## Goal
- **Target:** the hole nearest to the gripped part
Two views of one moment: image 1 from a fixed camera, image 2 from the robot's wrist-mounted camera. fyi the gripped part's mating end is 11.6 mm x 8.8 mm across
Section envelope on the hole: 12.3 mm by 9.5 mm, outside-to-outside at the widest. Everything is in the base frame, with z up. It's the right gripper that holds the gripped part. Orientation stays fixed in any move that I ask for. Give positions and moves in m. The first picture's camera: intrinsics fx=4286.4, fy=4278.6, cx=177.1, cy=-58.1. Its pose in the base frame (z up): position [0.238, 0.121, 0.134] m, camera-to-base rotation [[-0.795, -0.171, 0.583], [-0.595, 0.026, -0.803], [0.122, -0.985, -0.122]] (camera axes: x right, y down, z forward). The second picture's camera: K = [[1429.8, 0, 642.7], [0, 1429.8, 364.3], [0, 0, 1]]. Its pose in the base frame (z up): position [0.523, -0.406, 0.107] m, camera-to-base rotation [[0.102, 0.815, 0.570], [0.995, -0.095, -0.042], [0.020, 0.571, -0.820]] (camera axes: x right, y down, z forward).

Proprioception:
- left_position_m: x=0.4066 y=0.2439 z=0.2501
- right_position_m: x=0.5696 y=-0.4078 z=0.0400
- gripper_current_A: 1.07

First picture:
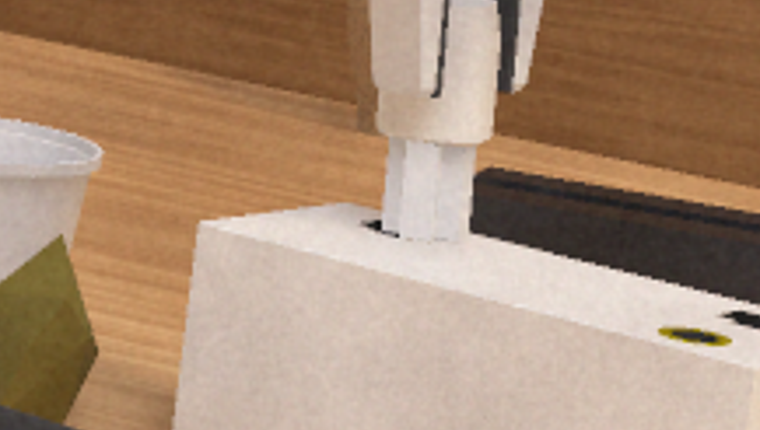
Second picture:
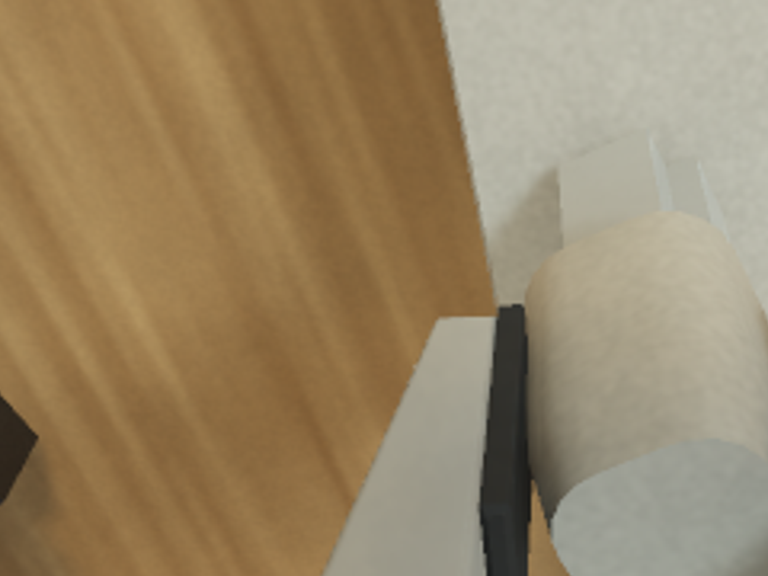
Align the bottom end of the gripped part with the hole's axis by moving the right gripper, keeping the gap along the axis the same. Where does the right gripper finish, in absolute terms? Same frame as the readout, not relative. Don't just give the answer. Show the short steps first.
Now at x=0.5696 y=-0.4078 z=0.0400
Move by x=0.0046 y=-0.0013 z=0.0000
x: 0.5696 + 0.0046 = 0.5742
y: -0.4078 - 0.0013 = -0.4091
z: 0.0400 + 0.0000 = 0.0400
Answer: x=0.5742 y=-0.4091 z=0.0400
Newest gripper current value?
1.07 A
